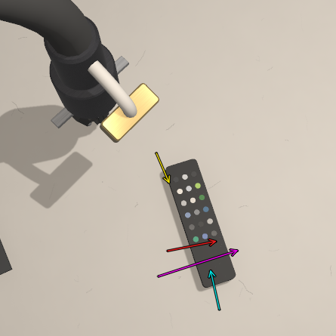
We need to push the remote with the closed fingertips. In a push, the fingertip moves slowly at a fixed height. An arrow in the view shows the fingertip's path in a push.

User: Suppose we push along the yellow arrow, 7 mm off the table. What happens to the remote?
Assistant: It slides along with almost no turn.
